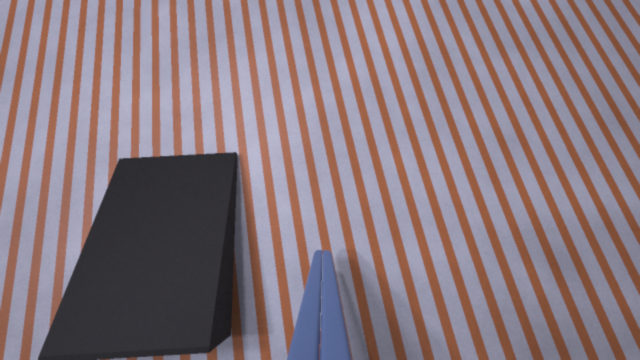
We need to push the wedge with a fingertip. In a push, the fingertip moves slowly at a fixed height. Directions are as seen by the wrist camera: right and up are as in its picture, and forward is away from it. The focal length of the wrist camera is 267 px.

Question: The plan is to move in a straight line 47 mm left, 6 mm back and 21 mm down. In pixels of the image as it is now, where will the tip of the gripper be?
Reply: [203, 311]

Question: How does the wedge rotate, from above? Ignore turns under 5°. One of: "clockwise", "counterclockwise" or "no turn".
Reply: clockwise
